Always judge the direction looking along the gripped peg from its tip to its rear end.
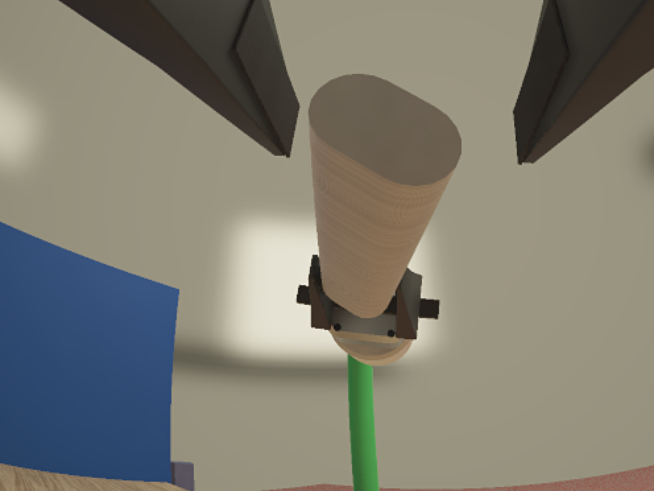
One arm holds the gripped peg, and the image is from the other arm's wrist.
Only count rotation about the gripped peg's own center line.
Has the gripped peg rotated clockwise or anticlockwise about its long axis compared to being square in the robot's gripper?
clockwise
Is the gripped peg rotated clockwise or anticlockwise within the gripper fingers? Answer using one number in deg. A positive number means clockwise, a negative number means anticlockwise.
25
